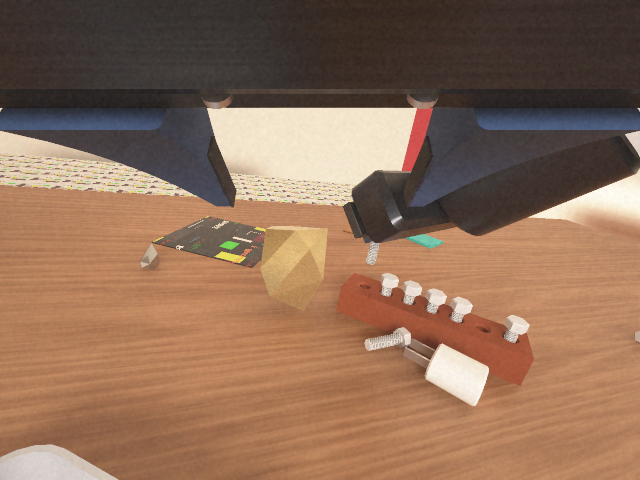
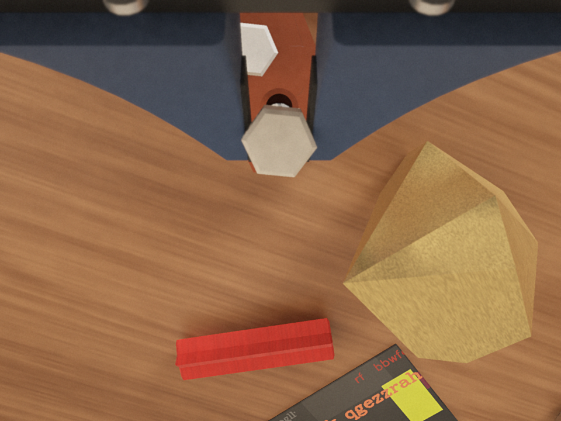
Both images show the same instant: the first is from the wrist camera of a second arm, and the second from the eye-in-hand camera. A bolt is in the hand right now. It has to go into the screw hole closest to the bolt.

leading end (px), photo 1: (370, 262)
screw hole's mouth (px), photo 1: (364, 285)
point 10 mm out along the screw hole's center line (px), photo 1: (367, 274)
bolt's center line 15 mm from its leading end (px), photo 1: (374, 245)
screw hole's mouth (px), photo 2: (279, 108)
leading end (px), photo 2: (278, 118)
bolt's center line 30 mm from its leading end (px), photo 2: (279, 140)
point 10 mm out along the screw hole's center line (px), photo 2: (279, 112)
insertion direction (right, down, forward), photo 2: [0.00, -0.34, 0.94]
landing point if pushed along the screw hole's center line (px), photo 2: (278, 108)
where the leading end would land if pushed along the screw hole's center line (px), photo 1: (365, 285)
